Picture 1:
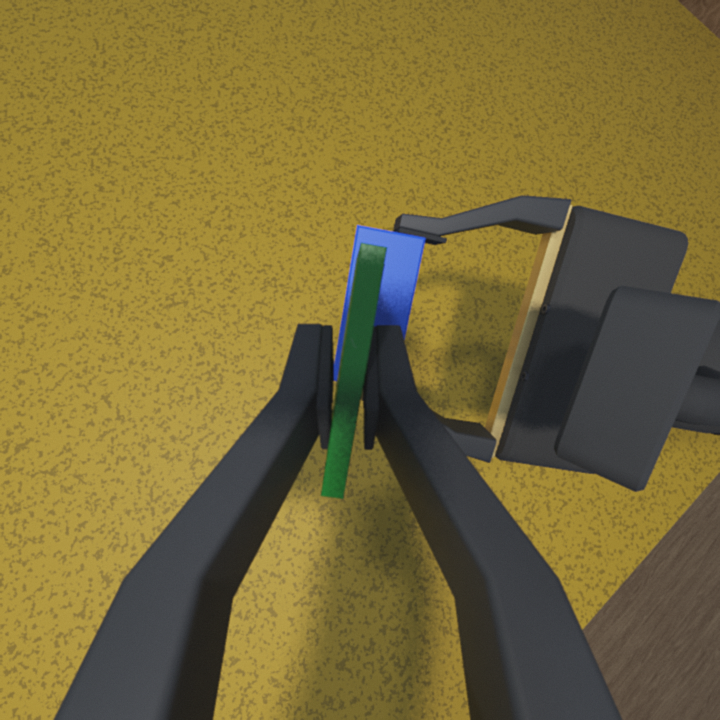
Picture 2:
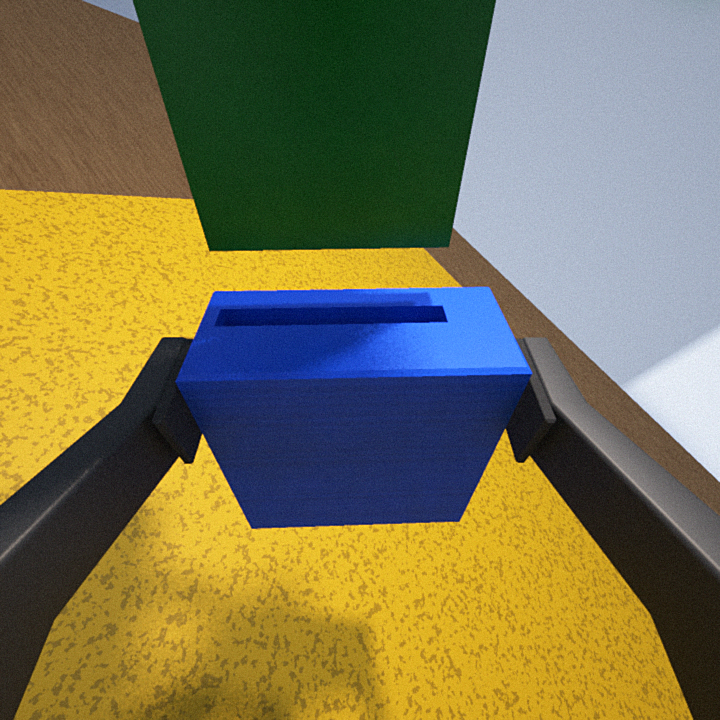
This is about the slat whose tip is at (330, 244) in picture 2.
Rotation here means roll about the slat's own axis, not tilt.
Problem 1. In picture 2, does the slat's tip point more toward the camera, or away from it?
Away

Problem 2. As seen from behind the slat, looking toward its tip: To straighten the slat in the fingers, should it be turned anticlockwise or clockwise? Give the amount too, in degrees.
Anticlockwise, 8 degrees

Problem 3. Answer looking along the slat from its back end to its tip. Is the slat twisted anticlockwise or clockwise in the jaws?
Clockwise
